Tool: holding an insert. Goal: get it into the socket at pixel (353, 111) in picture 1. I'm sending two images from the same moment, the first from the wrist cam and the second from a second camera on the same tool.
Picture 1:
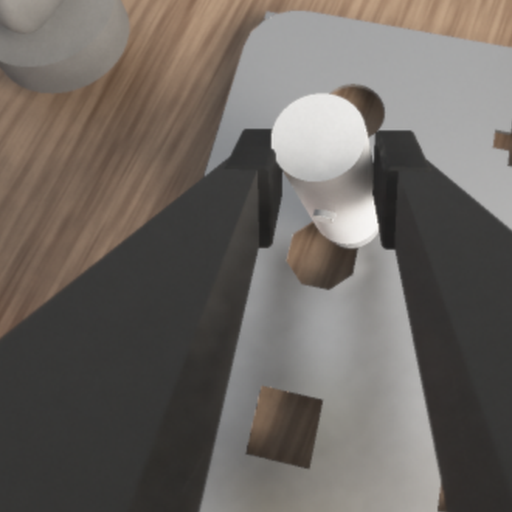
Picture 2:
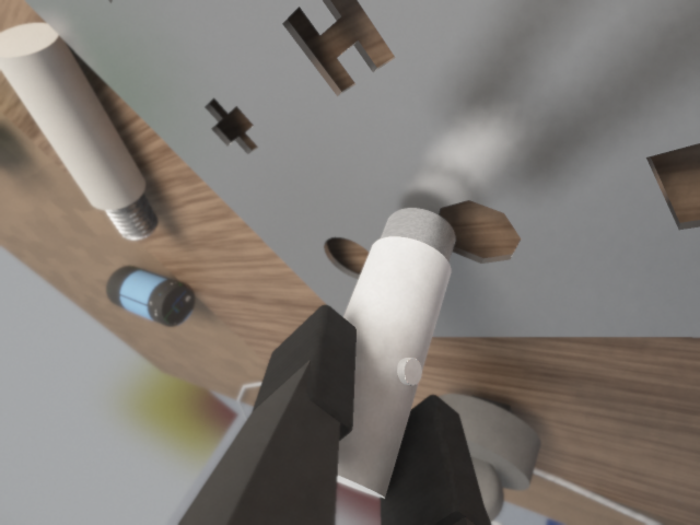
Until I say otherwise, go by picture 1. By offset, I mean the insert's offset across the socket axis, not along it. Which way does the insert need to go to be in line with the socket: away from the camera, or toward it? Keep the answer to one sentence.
It needs to go away from the camera.

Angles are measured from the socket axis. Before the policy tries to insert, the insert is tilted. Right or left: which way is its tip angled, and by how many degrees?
Right, 9 degrees
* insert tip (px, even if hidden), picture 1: (352, 219)
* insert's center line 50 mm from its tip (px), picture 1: (321, 145)
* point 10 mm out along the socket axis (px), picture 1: (355, 95)
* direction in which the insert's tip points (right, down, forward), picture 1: [0.15, 0.38, 0.91]
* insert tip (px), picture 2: (421, 229)
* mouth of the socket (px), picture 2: (351, 259)
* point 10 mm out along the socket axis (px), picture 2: (334, 285)
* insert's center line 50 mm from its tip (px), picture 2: (343, 452)
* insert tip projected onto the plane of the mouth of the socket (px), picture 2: (424, 224)
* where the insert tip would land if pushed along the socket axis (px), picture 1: (351, 221)

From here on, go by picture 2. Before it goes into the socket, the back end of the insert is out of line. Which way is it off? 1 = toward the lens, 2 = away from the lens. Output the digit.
2

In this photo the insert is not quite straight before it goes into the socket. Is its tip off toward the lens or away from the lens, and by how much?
Toward the lens, 3°

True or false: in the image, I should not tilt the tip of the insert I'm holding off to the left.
True

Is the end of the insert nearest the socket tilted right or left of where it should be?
left
